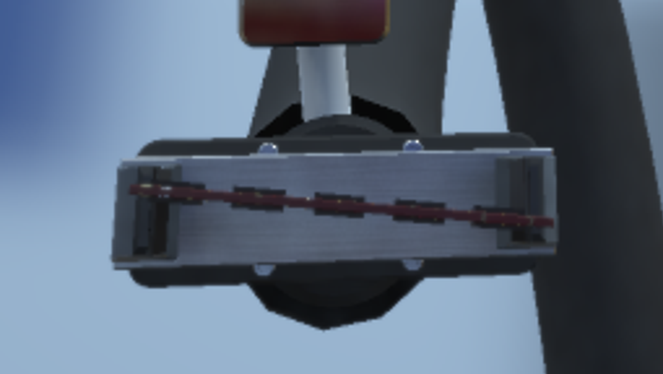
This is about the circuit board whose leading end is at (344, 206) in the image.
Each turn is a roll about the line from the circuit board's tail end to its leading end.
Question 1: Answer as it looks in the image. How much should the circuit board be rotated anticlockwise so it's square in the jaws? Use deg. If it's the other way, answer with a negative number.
6
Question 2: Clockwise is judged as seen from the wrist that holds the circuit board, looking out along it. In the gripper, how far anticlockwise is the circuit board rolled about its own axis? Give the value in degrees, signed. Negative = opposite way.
6
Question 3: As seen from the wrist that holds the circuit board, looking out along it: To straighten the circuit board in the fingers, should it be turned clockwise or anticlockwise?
clockwise
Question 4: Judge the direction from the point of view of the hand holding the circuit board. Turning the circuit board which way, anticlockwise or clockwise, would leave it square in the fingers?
clockwise
